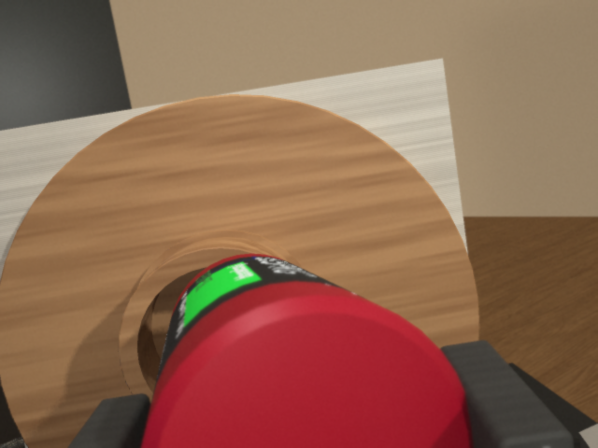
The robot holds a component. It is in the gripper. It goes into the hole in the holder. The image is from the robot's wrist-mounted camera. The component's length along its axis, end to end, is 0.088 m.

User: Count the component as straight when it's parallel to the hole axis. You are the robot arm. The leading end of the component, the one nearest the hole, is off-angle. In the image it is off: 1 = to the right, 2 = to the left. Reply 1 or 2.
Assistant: 2

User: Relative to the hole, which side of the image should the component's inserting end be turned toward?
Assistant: Right

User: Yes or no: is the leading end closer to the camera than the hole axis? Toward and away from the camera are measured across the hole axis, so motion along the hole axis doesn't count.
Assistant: Yes

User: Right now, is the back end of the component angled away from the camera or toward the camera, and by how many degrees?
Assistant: Toward the camera, 7 degrees
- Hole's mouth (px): [221, 347]
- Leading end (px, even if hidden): [250, 332]
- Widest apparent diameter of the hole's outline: 167 px
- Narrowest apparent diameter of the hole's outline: 159 px
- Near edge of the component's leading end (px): [261, 260]
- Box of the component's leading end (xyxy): [176, 260, 321, 404]
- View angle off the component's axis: 14 deg
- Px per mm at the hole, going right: 3.2
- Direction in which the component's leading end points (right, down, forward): [-0.19, -0.02, 0.98]
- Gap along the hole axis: 13.4 mm
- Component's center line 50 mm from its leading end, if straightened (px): [245, 412]
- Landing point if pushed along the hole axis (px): [251, 319]
